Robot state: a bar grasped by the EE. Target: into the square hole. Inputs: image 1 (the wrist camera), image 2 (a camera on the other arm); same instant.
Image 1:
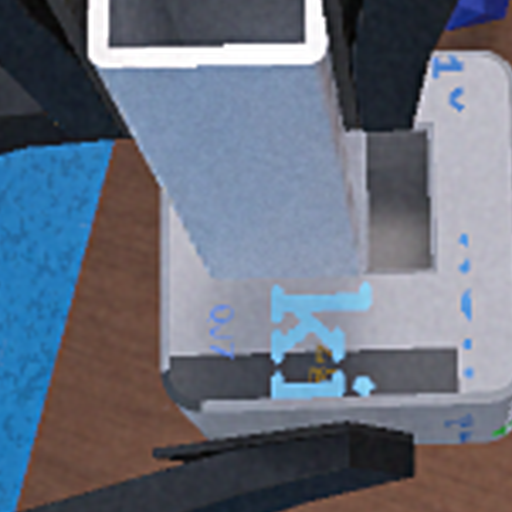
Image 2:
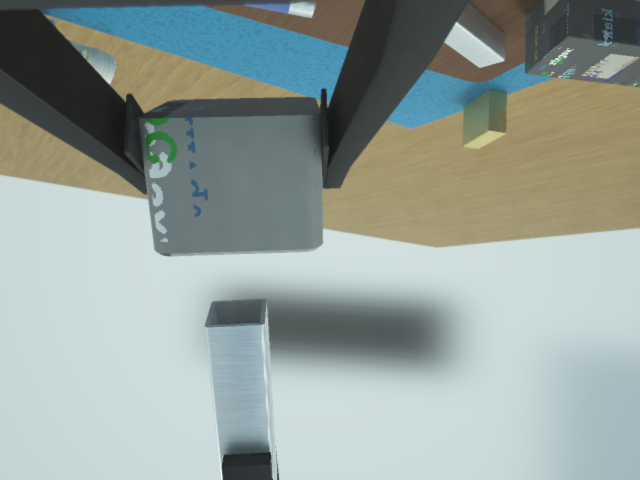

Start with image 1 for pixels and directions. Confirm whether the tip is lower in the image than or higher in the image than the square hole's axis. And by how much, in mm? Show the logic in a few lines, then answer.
Tip at [287, 199], square hole at [357, 199]
Gap along the axis ≈ 28.9 mm
Pushed straight in, it lands at [305, 254]
Its miss has a component of 55.2 px toward the bottom of the picture
Scale that way ≈ 6.92 px/mm
Offset = 55.2 / 6.92 = 8.0 mm
Answer: 8.0 mm lower
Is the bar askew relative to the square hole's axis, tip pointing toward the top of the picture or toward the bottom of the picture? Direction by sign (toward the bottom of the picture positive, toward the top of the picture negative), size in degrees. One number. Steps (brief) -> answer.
Tip at [287, 199]
50 mm back along its center line: [243, 65]
If it were straight, that would be at [242, 68]
The difference has a component of 3.3 px toward the top of the picture
At about 9.58 px/mm, that's 3.3 / 9.58 = 0.3 mm
Its back end leans asin(0.3 / 50) = 0° that way
Answer: 0
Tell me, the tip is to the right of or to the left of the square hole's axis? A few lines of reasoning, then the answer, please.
Tip at [287, 199], square hole at [357, 199]
Gap along the axis ≈ 28.9 mm
Pushed straight in, it lands at [305, 254]
Its miss has a component of 51.1 px to the left
Scale that way ≈ 7.14 px/mm
Offset = 51.1 / 7.14 = 7.2 mm
Answer: left
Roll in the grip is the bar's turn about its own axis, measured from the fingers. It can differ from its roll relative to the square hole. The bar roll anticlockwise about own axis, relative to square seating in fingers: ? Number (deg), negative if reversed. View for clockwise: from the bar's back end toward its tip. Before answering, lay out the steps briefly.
Across its tip, its midline runs from [206, 201] to [367, 198]
Square in the fingers, that would run from [206, 201] to [367, 198]
So it's rolled about 0°
Answer: 0
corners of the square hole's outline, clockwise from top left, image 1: [284, 132], [427, 127], [431, 267], [286, 271]
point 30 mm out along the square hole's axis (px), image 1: [344, 136]
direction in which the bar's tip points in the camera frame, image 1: [-0.01, 0.21, 0.98]
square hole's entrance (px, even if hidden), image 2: [256, 226]
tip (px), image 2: [237, 312]
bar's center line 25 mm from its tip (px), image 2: [242, 374]
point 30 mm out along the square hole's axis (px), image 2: [260, 305]
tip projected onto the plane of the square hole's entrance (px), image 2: [231, 234]
